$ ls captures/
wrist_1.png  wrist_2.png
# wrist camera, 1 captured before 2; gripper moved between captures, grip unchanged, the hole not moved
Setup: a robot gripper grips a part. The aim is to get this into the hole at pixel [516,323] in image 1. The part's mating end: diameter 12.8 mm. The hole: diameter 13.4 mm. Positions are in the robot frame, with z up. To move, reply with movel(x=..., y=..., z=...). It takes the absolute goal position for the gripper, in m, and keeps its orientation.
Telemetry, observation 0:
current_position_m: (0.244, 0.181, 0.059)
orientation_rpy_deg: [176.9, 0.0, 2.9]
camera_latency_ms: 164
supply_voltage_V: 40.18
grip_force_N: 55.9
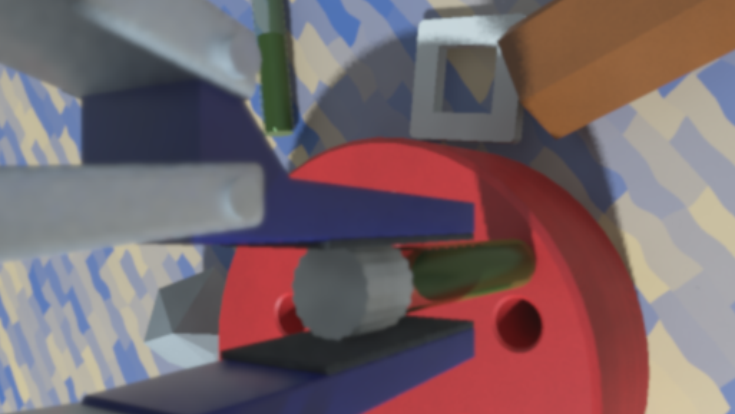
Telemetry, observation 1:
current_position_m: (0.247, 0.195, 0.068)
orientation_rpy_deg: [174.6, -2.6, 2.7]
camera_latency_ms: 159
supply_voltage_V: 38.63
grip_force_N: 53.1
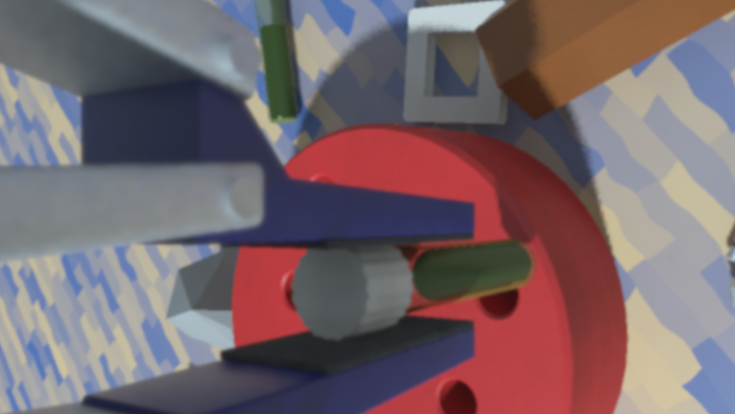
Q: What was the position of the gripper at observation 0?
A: (0.244, 0.181, 0.059)

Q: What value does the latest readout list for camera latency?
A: 159 ms
